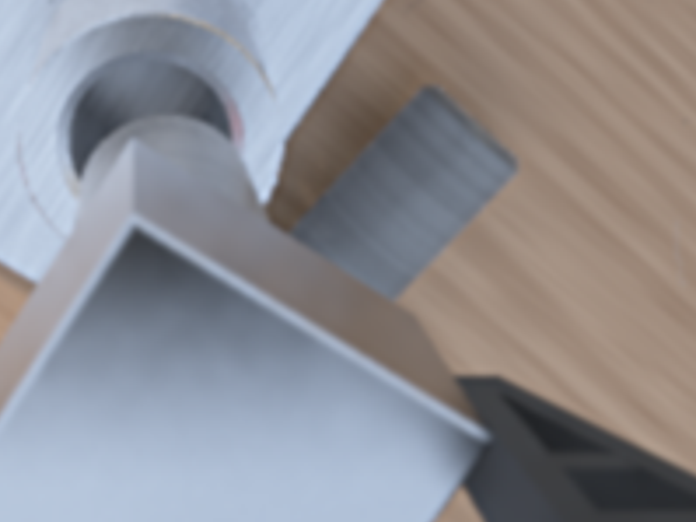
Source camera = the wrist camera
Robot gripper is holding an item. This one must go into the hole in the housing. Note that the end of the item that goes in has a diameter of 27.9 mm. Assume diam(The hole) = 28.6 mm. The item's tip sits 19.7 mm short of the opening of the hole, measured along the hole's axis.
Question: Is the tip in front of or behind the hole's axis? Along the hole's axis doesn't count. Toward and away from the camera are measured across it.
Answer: Behind

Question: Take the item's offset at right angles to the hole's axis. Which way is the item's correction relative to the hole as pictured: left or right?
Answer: Left

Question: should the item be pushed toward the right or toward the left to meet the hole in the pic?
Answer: toward the left

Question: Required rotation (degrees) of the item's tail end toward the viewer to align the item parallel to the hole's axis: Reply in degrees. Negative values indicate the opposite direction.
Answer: -5.4
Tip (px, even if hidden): (166, 199)
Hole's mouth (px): (150, 144)
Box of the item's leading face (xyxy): [91, 126, 240, 271]
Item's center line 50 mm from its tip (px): (174, 282)
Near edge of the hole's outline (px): (146, 62)
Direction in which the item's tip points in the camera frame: [0.00, -0.23, 0.97]
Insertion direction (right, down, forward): [0.00, -0.33, 0.95]
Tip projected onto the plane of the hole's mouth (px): (164, 165)
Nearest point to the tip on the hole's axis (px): (151, 177)
